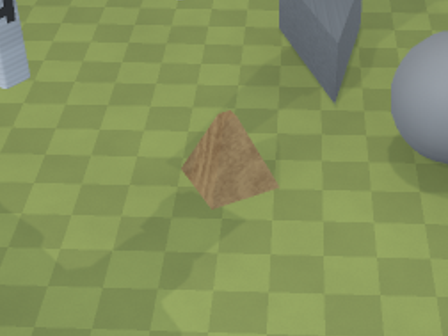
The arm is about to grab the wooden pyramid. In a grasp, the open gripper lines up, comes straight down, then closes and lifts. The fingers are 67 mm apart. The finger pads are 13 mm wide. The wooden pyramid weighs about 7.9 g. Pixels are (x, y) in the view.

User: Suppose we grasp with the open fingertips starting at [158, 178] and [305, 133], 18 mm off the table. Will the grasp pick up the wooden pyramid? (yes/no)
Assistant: yes
